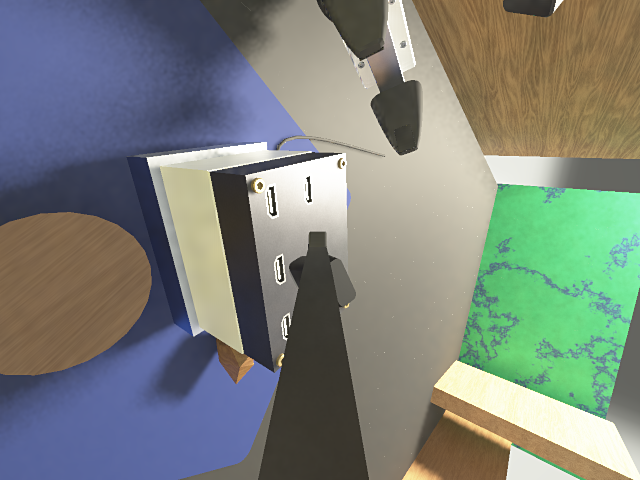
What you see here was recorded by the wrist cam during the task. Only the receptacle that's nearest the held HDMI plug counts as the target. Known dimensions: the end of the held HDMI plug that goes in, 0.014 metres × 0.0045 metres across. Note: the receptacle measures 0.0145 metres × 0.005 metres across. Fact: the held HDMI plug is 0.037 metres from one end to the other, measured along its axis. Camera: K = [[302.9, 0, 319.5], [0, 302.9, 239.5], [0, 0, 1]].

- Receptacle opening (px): [279, 270]
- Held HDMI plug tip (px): [296, 278]
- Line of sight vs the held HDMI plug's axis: 27°
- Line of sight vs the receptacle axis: 49°
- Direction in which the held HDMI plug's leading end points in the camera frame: [-0.52, 0.06, 0.85]
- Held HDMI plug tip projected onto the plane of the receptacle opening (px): [275, 270]
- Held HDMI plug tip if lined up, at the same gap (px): [300, 277]

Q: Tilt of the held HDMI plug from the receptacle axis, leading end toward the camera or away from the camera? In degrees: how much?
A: Away, 26°

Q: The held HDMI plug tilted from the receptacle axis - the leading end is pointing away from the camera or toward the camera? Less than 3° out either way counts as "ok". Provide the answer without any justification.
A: Away

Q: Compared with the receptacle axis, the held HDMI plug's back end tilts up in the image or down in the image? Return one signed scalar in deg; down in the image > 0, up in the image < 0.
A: -6

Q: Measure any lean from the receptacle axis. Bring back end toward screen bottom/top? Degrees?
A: Toward screen bottom, 6°

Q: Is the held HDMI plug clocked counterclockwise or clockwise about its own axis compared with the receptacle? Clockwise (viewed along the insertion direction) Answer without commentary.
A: Counterclockwise

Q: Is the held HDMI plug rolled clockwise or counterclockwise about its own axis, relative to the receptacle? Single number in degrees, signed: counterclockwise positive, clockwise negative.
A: +9

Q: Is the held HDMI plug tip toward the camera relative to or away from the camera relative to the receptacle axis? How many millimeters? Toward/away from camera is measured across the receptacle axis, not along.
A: Toward, 3 mm

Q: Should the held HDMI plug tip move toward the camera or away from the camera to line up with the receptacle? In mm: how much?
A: Away, 3 mm
